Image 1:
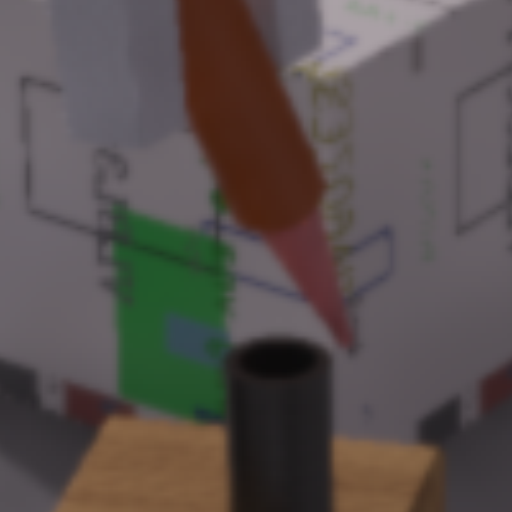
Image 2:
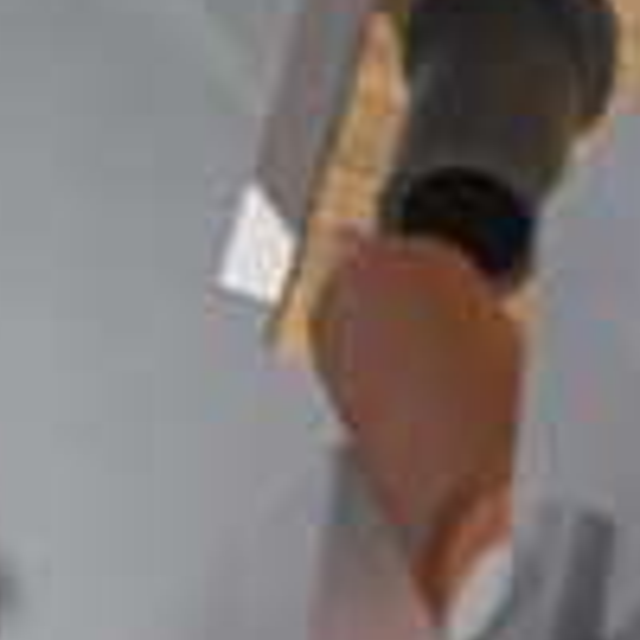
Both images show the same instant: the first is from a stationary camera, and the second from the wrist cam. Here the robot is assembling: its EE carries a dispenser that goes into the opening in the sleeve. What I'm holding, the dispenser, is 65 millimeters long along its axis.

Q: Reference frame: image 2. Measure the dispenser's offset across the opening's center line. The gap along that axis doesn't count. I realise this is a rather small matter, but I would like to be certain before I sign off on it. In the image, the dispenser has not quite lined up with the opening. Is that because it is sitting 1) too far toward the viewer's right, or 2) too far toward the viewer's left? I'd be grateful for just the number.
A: 2

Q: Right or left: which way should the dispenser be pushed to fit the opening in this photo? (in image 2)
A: It should be pushed to the right.

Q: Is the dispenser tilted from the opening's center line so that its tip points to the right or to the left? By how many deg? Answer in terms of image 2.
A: left, 13°

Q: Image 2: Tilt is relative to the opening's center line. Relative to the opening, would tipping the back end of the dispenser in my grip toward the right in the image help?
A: No

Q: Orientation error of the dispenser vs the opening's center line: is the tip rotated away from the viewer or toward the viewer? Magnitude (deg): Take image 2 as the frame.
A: away, 22°

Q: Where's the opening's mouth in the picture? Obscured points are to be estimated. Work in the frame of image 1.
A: (277, 360)

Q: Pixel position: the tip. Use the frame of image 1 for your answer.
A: (346, 342)

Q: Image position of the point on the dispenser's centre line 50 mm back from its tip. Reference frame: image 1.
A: (201, 28)

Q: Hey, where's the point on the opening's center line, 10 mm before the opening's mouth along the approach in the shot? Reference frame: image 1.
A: (275, 280)

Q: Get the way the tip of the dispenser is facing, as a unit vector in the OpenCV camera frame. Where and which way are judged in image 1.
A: [0.28, 0.65, 0.70]

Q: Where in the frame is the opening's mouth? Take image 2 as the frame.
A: (463, 225)

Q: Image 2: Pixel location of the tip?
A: (344, 233)

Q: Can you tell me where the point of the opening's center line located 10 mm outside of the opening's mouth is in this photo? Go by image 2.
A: (442, 304)

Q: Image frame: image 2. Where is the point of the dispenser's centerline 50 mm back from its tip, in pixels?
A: (485, 468)

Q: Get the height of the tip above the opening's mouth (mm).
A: 2.0 mm

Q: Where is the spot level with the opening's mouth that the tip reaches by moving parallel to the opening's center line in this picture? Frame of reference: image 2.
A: (349, 218)

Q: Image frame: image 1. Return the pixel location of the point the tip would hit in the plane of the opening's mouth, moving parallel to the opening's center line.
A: (346, 357)
